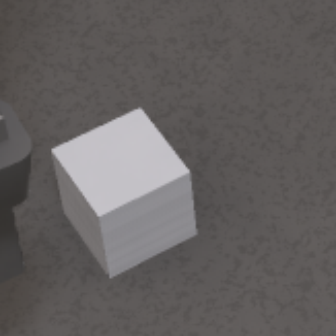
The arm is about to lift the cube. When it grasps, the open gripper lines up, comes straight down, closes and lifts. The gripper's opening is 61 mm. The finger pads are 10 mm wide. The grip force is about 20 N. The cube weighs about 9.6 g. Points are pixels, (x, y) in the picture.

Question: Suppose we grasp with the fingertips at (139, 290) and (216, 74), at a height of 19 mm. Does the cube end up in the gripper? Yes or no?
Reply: No
